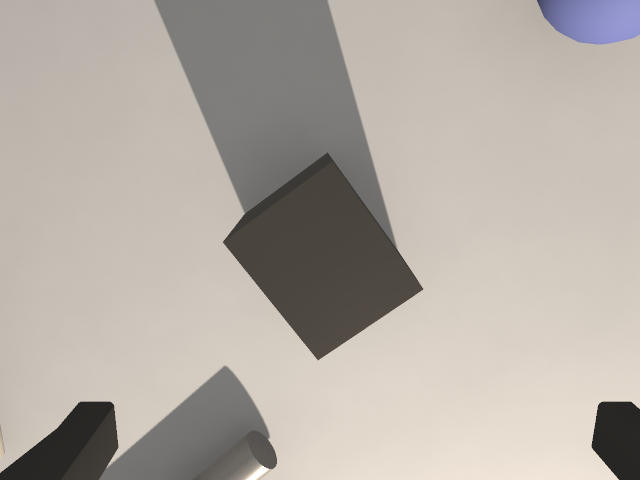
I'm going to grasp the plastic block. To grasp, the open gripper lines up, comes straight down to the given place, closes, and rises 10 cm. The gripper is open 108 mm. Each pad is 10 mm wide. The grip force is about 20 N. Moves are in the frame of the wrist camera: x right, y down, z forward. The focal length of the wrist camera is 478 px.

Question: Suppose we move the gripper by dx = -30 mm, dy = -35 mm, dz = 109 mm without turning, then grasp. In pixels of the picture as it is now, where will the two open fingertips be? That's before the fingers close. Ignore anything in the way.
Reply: (153, 254) and (391, 255)

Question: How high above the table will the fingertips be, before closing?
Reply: 36 mm

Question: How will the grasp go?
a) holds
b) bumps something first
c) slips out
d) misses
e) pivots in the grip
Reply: b
